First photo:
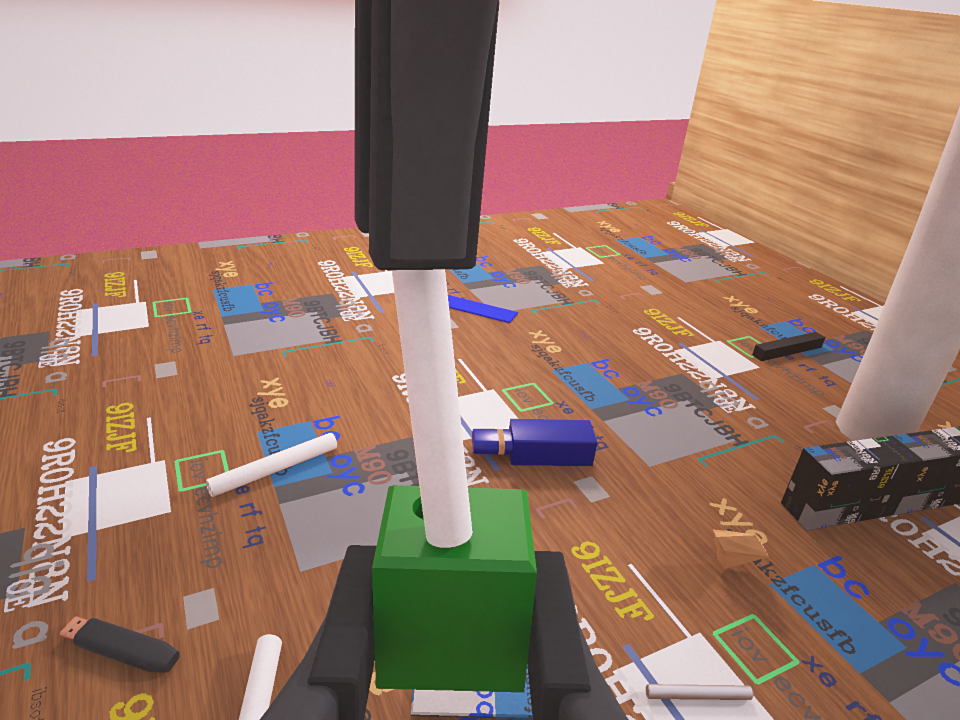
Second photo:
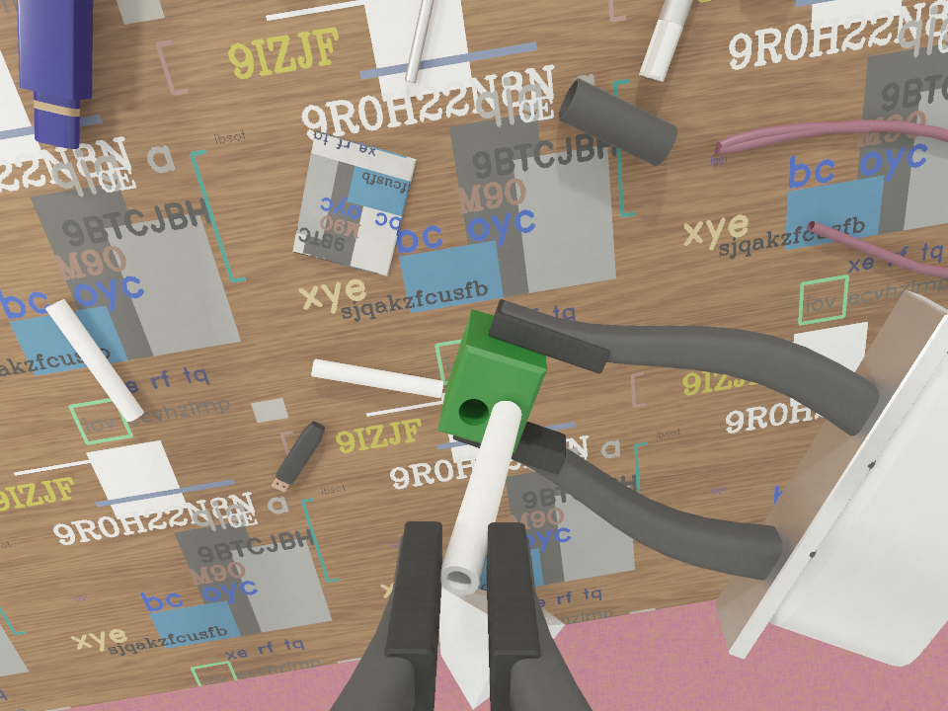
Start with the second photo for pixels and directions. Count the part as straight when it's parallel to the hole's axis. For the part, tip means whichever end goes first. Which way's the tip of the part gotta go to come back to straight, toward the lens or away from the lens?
Away
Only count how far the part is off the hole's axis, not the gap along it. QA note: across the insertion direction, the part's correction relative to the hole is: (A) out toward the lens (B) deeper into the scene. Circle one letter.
B
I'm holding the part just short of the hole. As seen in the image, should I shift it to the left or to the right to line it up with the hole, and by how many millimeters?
To the left, 9.6 mm
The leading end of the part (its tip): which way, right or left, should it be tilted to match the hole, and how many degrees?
Left, 9°
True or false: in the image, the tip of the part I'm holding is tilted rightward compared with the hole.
True
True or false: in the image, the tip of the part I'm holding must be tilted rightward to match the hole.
False
